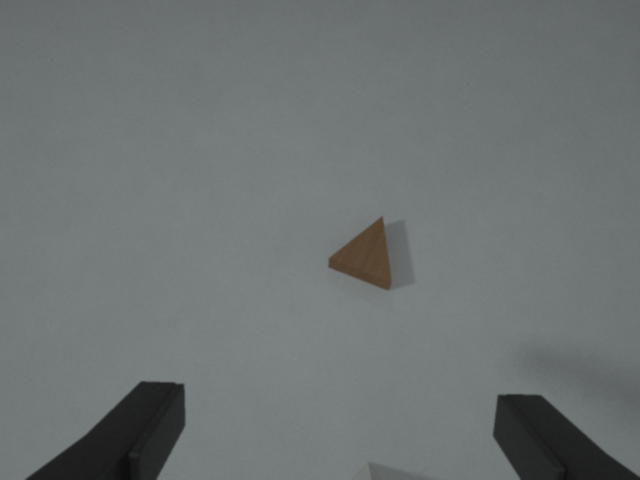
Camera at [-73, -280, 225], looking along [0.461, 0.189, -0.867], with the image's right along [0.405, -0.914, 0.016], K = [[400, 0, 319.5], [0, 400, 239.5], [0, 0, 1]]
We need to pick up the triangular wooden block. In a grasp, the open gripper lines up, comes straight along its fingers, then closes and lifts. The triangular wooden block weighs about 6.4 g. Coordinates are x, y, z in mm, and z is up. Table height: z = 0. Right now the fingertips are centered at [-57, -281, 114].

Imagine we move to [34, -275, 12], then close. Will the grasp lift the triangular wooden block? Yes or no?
No
